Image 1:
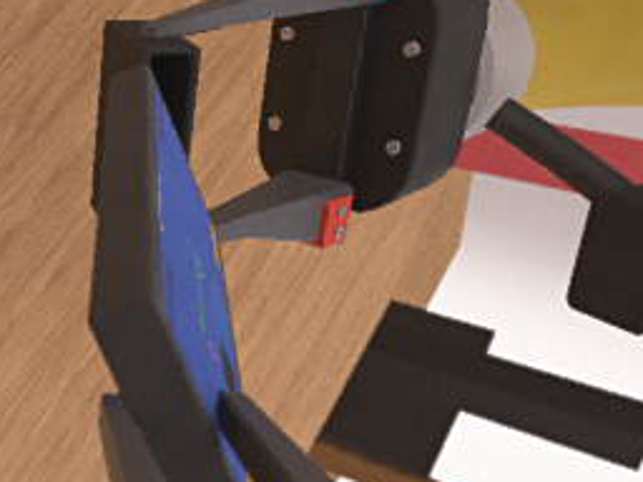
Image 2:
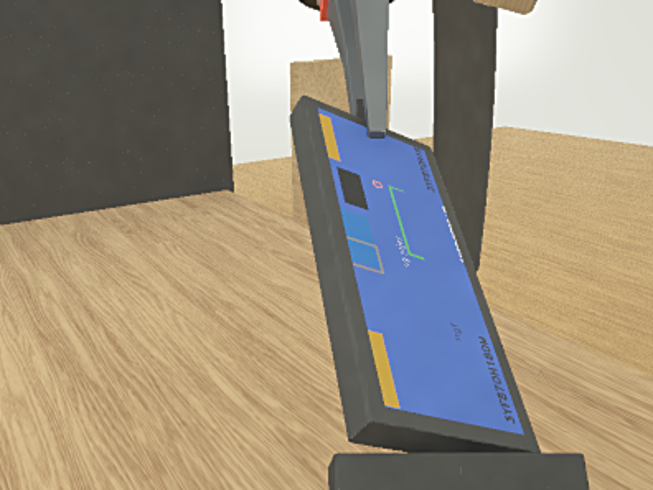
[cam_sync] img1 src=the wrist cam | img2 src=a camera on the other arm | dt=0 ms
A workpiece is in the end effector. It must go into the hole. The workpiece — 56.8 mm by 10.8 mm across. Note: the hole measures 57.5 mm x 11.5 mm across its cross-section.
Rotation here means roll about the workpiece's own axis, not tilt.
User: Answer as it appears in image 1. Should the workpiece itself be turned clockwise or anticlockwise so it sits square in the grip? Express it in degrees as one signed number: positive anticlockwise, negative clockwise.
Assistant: -27
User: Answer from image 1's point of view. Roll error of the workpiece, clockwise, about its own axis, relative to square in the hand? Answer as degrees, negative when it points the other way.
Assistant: -27
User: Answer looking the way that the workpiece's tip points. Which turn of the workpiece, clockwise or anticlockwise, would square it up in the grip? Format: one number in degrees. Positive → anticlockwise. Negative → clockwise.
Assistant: -27
